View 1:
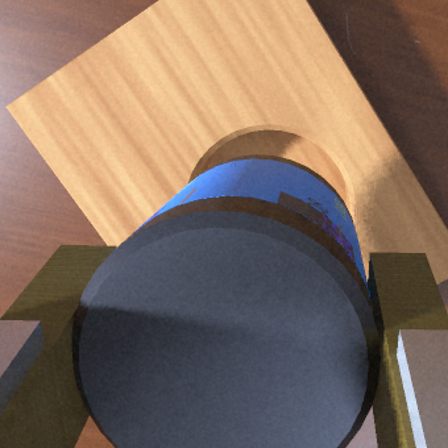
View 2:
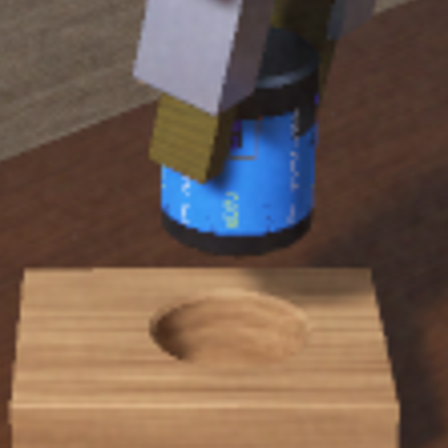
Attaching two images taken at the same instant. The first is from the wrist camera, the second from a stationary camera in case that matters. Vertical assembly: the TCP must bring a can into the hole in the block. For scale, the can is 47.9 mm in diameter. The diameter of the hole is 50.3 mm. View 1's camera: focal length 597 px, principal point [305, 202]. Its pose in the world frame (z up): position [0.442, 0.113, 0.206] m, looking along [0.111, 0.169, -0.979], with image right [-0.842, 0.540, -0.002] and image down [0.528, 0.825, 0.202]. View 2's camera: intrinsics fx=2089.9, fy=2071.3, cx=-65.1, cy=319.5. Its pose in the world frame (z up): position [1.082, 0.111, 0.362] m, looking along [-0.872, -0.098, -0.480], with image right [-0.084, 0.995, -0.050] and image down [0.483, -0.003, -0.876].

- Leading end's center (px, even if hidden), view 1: [261, 248]
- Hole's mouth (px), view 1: [270, 210]
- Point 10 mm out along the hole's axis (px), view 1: [268, 218]
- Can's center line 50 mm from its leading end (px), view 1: [232, 336]
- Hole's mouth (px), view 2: [230, 328]
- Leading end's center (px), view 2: [236, 224]
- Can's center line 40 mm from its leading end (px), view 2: [239, 111]
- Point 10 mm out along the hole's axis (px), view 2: [231, 301]
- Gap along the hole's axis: 38.7 mm
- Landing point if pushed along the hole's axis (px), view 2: [233, 328]
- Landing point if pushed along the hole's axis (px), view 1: [270, 214]

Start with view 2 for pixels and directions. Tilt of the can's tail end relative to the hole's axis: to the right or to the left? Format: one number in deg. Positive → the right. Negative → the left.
0

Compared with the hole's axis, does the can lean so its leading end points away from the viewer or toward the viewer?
Away

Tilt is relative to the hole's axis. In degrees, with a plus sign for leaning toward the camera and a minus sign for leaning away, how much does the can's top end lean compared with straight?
+2°

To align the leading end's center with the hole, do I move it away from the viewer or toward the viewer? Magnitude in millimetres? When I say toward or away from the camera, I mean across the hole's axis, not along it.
Away, 0.4 mm

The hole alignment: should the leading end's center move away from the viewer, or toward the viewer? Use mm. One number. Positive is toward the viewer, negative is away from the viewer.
-0.4
